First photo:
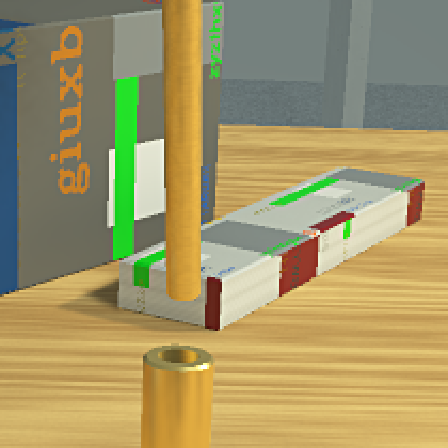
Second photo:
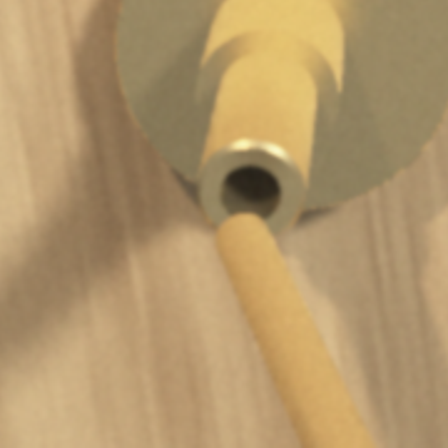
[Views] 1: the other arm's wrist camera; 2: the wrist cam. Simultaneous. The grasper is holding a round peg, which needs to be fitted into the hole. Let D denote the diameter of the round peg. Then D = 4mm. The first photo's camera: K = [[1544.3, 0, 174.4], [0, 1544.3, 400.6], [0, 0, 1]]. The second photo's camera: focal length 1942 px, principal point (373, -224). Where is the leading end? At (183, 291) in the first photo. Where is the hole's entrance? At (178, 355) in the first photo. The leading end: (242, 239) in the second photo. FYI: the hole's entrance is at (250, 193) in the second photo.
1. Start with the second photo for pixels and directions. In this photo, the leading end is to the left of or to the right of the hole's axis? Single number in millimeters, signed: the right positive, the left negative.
0.0

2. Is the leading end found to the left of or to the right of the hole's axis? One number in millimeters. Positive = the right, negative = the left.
0.0

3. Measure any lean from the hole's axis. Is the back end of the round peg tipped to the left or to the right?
right
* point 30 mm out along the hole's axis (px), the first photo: (188, 103)
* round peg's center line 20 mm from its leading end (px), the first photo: (182, 138)
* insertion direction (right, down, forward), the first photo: [-0.04, 0.93, 0.37]
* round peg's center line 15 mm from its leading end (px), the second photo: (290, 342)
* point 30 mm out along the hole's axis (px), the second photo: (213, 405)
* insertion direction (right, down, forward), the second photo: [0.01, -0.23, 0.97]
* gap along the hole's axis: 8.0 mm
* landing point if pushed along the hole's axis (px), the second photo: (250, 191)
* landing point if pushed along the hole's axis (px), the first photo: (180, 356)
